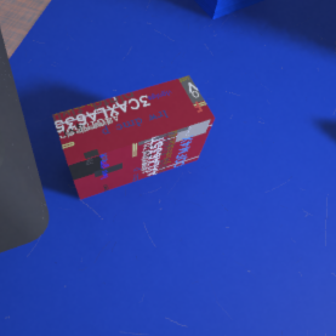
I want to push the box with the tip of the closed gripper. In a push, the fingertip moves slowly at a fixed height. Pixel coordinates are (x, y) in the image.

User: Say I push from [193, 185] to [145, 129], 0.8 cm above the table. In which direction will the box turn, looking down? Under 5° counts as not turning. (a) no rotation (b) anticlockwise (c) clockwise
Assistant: b
